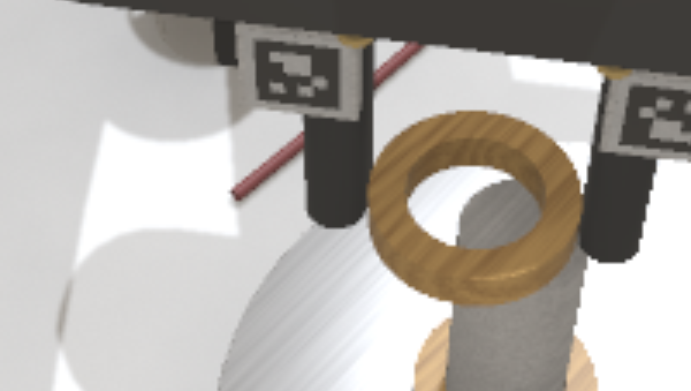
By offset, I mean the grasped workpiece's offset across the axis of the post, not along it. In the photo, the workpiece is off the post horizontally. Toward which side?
The left side
